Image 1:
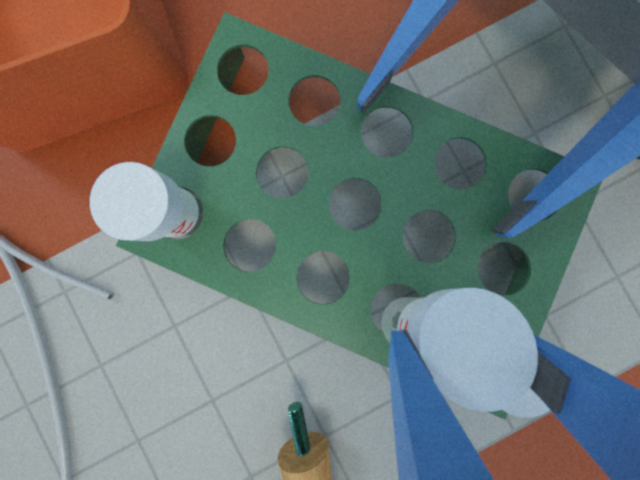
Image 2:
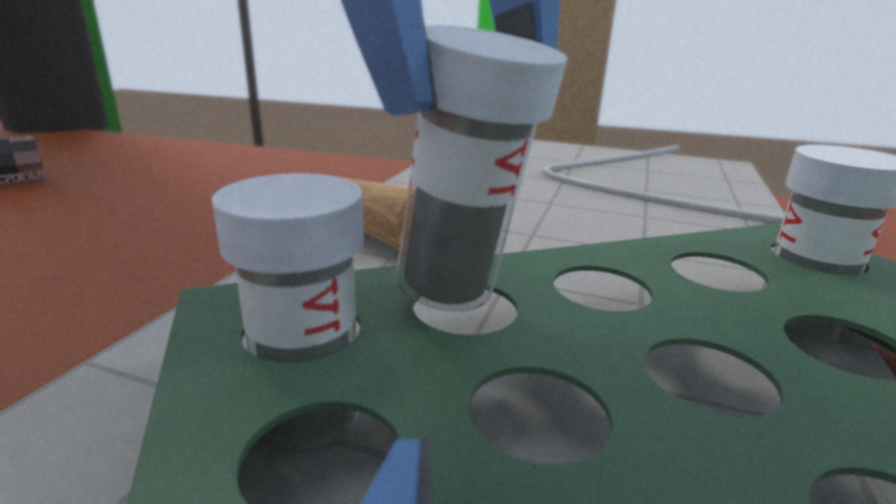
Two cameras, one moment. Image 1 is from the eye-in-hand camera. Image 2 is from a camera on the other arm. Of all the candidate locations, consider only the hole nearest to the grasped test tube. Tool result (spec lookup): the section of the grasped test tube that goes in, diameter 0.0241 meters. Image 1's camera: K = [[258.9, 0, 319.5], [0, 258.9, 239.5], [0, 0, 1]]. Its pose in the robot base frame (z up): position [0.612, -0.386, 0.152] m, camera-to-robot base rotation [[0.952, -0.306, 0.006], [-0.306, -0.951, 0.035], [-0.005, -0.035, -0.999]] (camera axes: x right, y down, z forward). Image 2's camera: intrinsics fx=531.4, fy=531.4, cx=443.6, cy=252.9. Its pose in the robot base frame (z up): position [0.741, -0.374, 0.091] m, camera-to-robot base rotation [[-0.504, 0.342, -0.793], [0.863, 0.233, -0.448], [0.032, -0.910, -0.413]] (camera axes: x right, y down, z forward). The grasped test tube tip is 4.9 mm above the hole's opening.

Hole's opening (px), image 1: (397, 310)
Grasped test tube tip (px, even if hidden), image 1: (407, 323)
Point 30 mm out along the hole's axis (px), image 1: (421, 330)
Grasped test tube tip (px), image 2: (444, 284)
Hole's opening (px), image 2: (465, 305)
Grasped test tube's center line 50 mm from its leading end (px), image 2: (485, 79)
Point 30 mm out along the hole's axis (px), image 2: (471, 189)
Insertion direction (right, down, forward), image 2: [-0.03, 0.91, 0.41]
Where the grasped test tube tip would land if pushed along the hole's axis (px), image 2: (443, 301)
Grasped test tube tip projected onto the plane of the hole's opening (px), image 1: (403, 320)
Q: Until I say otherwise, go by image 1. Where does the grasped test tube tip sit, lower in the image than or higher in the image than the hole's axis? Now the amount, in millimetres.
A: Lower, 4.9 mm
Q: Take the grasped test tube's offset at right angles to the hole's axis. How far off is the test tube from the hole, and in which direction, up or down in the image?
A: 4.9 mm down
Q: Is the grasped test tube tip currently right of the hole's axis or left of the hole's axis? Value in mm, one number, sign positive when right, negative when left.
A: 2.9
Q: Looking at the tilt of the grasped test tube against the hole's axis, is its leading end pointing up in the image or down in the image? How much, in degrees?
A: Down, 10 degrees
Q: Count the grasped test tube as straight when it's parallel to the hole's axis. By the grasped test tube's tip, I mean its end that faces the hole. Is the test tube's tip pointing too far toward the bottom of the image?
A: Yes
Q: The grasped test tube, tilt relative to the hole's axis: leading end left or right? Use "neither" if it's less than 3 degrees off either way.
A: neither
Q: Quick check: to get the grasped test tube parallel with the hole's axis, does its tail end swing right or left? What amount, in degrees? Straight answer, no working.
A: Right, 1 degree
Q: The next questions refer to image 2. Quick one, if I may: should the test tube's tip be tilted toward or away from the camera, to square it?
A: Toward
